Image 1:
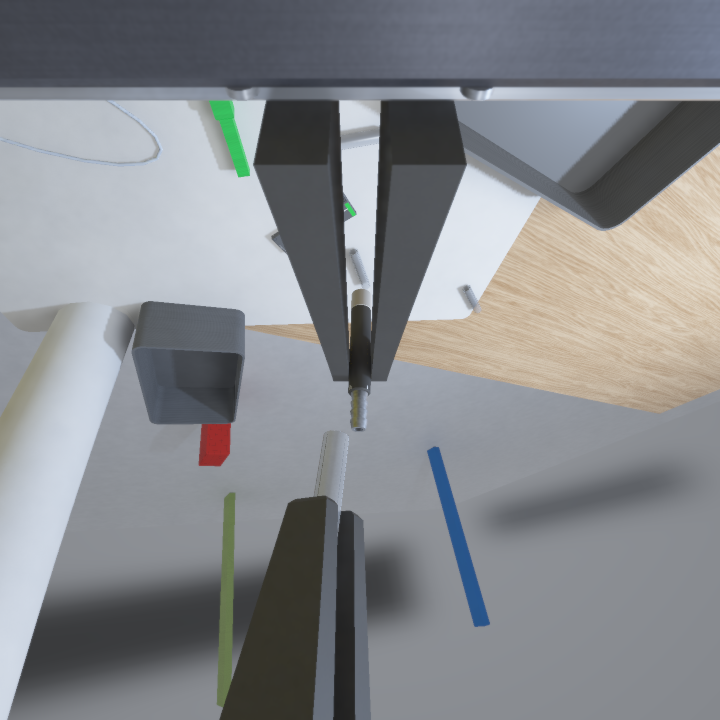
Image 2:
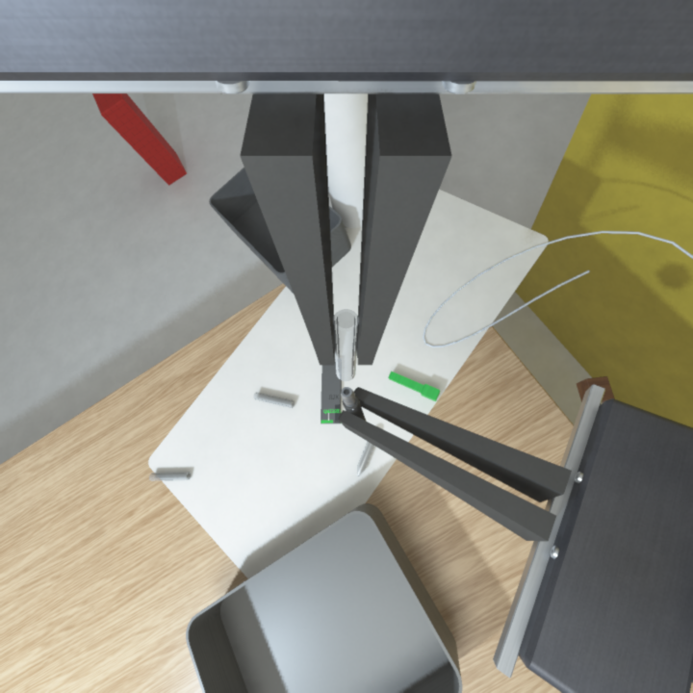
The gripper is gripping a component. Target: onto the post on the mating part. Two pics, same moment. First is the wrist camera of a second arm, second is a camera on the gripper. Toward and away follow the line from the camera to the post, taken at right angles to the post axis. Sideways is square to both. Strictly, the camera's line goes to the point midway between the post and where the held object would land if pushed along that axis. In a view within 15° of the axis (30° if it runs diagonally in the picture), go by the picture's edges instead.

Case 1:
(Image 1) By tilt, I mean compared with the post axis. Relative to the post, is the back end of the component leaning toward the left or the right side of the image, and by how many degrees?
Toward the left side, 4 degrees
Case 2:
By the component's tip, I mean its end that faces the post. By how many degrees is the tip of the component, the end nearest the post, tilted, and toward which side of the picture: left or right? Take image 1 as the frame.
4° to the right
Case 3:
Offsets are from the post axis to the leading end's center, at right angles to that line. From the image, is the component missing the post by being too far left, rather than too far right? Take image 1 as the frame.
Yes
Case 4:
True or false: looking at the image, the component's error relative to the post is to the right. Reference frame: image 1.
False
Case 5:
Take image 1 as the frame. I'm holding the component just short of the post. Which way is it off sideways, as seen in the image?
Left.
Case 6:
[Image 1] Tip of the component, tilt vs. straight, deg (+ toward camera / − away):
-7°
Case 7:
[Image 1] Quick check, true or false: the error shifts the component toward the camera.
False
